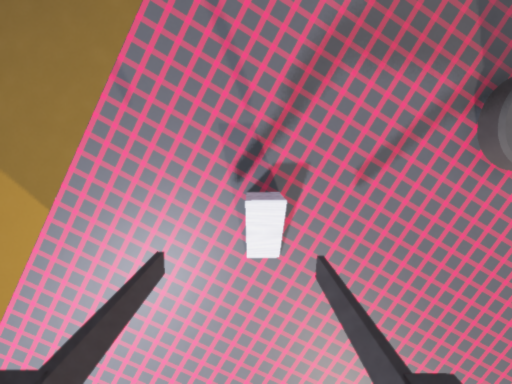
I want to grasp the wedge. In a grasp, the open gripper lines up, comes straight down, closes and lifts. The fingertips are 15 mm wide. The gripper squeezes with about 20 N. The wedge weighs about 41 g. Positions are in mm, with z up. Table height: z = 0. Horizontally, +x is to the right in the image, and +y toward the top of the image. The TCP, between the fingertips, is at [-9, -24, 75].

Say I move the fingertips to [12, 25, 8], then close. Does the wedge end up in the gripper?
No.

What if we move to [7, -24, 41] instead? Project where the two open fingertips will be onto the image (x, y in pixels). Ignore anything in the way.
[202, 241] and [322, 244]

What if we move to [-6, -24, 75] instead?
[169, 262] and [319, 265]

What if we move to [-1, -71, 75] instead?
[182, 329] and [324, 331]
